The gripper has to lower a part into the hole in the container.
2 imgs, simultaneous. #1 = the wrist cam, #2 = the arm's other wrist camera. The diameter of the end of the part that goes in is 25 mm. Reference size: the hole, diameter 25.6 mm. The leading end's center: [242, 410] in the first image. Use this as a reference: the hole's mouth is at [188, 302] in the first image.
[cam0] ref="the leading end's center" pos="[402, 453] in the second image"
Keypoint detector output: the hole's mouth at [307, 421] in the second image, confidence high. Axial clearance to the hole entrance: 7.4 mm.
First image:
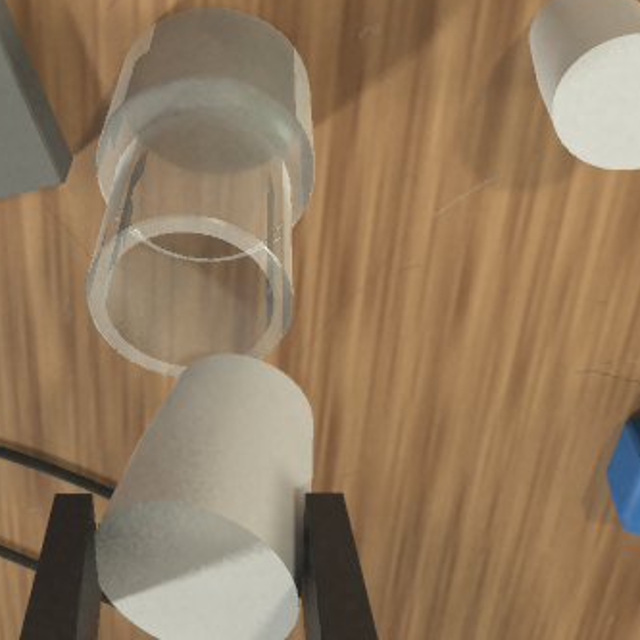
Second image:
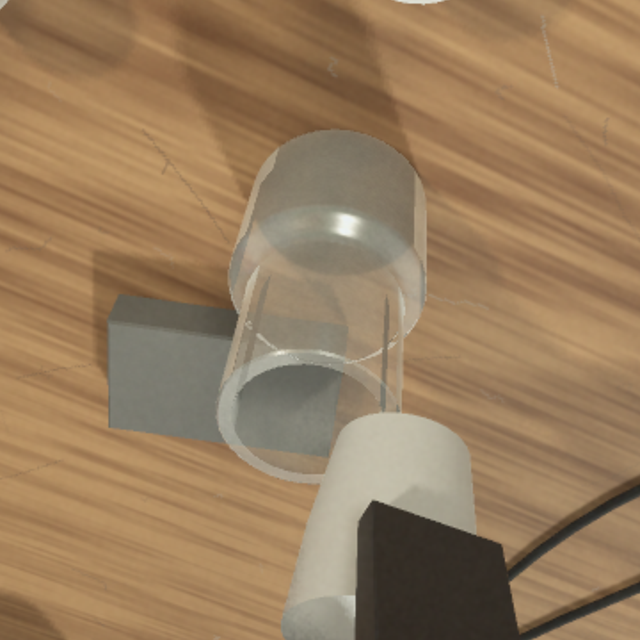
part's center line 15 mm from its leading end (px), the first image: [218, 492]
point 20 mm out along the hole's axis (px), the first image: [176, 404]
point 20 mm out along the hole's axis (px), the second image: [292, 525]
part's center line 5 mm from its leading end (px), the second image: [399, 482]
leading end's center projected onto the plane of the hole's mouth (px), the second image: [403, 417]
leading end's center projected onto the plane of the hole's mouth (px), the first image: [243, 373]
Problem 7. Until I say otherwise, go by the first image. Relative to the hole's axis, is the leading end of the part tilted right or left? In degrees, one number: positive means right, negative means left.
11
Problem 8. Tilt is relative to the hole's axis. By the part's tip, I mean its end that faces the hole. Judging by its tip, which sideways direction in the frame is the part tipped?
Right
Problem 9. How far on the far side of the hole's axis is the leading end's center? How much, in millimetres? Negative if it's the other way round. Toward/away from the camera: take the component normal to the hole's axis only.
13.1
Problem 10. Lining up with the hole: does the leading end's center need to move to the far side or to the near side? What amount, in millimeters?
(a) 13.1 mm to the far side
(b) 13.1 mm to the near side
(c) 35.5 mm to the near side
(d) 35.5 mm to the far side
b
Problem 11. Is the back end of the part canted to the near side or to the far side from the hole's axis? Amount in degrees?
0°
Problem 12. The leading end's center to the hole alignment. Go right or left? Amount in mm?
9.2 mm left
